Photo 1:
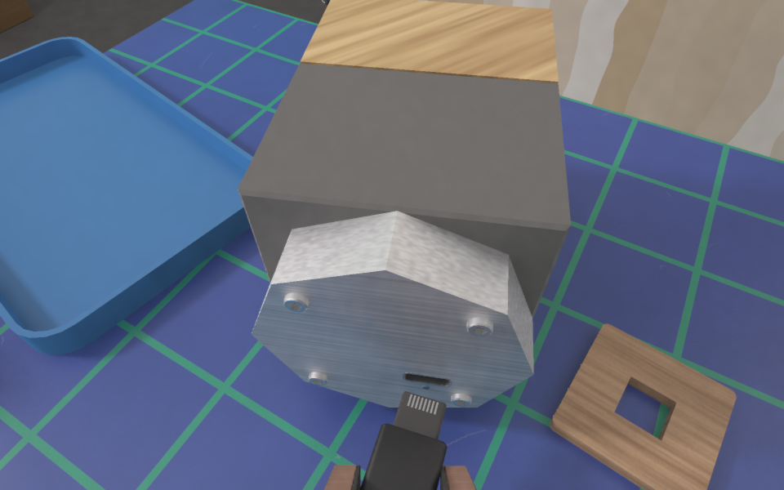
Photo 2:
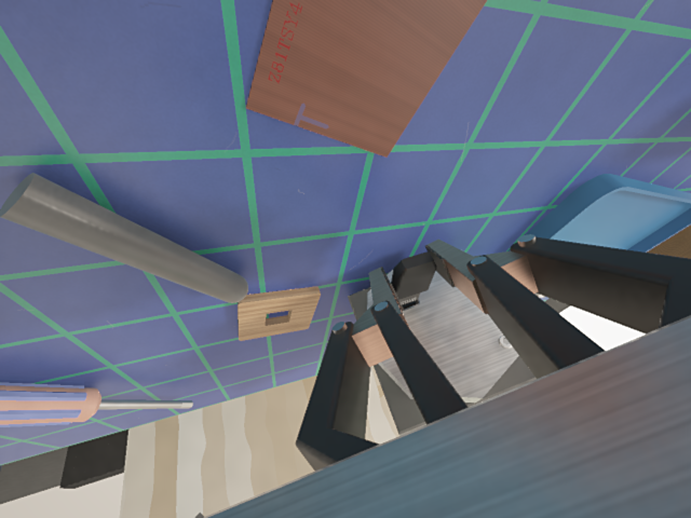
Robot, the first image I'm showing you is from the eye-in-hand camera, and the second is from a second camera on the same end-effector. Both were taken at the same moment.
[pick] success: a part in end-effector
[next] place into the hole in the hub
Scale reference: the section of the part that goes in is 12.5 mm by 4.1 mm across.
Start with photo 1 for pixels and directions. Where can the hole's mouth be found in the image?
(427, 379)
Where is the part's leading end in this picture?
(424, 399)
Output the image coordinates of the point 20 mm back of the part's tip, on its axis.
(404, 471)
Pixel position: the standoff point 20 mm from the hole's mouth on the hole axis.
(418, 450)
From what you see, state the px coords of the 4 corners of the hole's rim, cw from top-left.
(404, 373), (450, 379), (448, 386), (404, 379)
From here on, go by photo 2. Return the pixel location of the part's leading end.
(406, 299)
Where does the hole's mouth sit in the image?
(406, 304)
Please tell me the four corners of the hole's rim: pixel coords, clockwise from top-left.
(393, 305), (415, 296), (419, 303), (396, 312)
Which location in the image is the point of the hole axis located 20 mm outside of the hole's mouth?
(405, 287)
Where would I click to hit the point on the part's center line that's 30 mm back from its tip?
(415, 267)
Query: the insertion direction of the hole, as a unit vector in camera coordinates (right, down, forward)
[0.19, 0.53, 0.83]
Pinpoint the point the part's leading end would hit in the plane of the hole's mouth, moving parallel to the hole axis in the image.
(406, 304)
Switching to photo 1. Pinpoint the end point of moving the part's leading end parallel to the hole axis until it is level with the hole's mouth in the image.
(427, 379)
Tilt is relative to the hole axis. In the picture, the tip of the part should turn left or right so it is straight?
left
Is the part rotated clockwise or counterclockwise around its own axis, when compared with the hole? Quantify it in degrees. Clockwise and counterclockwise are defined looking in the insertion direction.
0 degrees
